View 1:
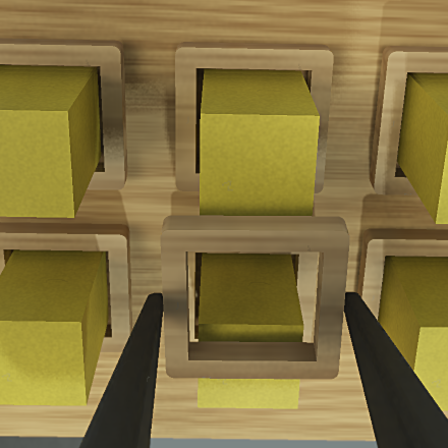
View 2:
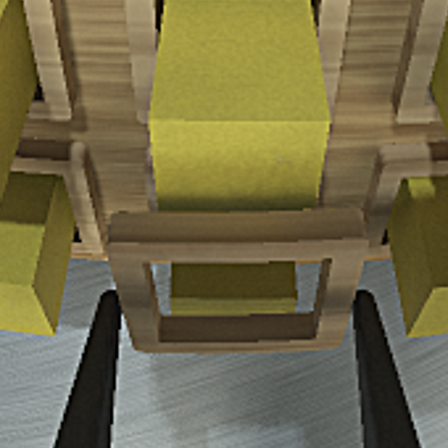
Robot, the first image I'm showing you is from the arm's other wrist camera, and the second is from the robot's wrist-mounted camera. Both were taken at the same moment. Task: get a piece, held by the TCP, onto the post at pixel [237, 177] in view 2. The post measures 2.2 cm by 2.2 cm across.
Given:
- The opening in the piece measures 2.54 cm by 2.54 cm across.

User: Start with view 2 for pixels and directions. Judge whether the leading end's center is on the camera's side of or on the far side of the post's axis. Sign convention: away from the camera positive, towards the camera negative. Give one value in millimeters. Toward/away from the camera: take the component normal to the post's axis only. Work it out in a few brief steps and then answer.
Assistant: View 2: leading end at [236, 276], post at [237, 177]
View 1: leading end at [252, 290], post at [249, 367]
Let g be the gap along the axis, d the offset away from view 2's camera, and s the offset to the right in view 2
s ≈ -0.3 mm
In view 2 it looks 15.8 mm out along the axis: 0.79 g + 0.62 d = 15.8
In view 1 it looks -14.2 mm out along the axis: 0.65 g - 0.76 d - 0.04 s = -14.2
Solving: g = 3.2 mm, d = 21.4 mm
Answer: +21.4
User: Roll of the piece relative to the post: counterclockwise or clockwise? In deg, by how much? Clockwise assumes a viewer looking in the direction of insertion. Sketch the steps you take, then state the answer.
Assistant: Across its leading end, its midline runs from [123, 275] to [348, 271]
Matched to the post, that would run from [123, 274] to [348, 272]
So it's rolled about 1° counterclockwise
Answer: Counterclockwise, 1°
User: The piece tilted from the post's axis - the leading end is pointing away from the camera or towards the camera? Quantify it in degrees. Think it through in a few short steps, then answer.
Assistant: If it were straight, the piece would be seen about 61° from end-on
It's seen about 58° from end-on
Its rear end leans 61 - 58 = 3° towards the camera, so its leading end points away from the camera
Answer: Away, 3°
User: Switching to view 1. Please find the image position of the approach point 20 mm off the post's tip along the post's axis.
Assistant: [253, 441]
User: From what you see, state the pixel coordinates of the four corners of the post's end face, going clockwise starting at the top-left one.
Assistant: [198, 323], [304, 325], [297, 408], [197, 407]
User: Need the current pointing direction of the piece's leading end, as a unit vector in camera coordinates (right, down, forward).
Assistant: [0.01, -0.38, 0.92]
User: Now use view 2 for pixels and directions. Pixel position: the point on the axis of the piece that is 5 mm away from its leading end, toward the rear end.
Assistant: [237, 304]
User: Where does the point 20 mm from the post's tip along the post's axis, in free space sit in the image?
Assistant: [239, 310]
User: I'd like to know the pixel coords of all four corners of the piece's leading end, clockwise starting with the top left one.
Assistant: [108, 209], [363, 205], [336, 321], [136, 325]
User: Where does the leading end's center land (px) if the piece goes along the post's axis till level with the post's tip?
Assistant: [236, 259]
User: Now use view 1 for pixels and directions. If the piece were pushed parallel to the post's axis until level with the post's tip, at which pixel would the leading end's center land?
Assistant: [251, 281]
